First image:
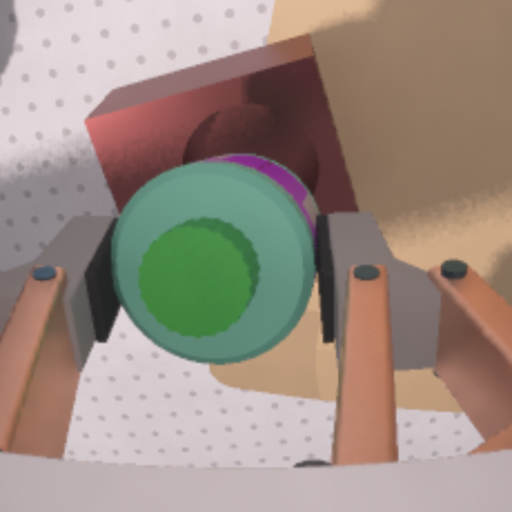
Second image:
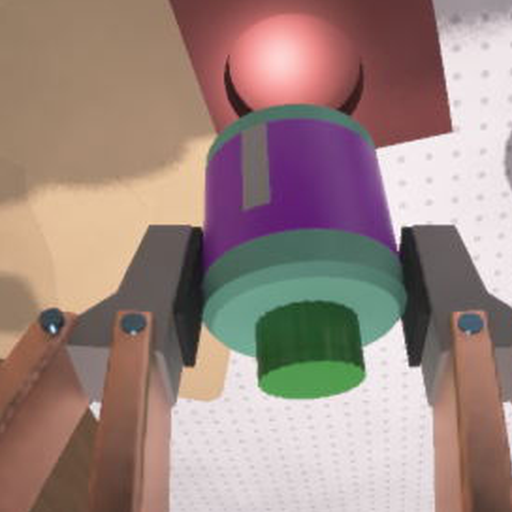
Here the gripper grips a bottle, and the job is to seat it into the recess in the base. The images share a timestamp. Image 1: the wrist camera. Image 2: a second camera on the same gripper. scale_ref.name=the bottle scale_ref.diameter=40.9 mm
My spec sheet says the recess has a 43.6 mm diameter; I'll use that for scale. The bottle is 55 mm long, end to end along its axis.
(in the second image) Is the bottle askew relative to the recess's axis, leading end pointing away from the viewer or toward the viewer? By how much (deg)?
Toward, 17 degrees
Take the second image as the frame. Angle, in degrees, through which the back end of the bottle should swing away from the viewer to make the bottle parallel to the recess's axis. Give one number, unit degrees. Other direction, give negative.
-17
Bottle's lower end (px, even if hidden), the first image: (242, 233)
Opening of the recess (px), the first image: (250, 170)
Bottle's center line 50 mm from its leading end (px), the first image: (199, 276)
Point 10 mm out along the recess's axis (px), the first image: (248, 181)
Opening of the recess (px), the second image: (293, 81)
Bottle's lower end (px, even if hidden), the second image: (290, 161)
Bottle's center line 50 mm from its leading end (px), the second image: (309, 356)
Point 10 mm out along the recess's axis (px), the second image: (293, 94)
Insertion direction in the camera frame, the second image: [0.00, -0.54, 0.84]
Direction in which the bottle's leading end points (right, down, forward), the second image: [-0.08, -0.76, 0.64]
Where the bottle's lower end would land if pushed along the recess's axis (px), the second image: (293, 84)
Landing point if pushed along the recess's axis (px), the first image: (250, 166)
